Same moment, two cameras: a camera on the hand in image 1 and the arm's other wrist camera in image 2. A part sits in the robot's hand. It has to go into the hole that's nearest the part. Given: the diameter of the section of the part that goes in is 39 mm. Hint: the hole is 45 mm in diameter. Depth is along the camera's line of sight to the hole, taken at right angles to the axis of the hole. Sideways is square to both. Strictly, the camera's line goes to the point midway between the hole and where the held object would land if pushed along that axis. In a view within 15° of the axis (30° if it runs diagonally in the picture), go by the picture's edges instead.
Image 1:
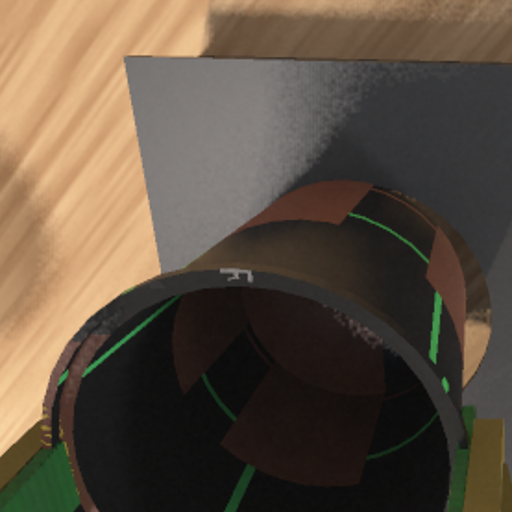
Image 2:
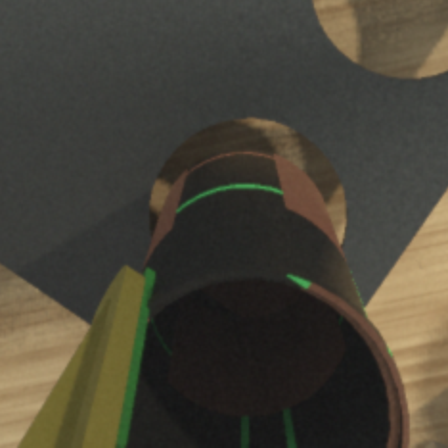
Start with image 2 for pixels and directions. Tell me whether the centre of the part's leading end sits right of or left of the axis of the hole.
Left
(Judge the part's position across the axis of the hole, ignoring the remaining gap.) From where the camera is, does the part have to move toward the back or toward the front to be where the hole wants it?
front
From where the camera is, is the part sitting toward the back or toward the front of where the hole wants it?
back
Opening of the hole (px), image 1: (361, 314)
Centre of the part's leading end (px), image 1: (352, 295)
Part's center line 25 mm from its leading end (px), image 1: (322, 352)
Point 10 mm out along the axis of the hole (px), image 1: (351, 336)
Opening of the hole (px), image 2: (247, 217)
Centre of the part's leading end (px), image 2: (244, 233)
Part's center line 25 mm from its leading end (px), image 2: (246, 296)
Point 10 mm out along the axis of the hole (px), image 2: (248, 239)
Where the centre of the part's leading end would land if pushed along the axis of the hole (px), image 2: (244, 233)
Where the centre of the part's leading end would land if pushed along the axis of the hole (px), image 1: (352, 295)
